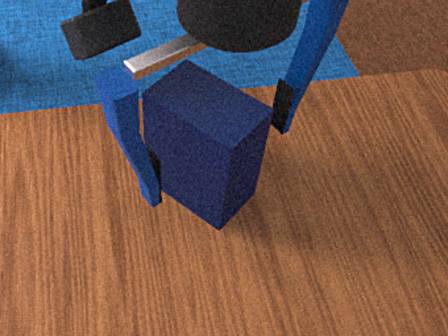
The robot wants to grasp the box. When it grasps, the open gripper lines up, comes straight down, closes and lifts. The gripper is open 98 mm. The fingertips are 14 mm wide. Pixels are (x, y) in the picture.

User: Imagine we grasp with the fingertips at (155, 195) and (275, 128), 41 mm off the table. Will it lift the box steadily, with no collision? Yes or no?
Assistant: Yes
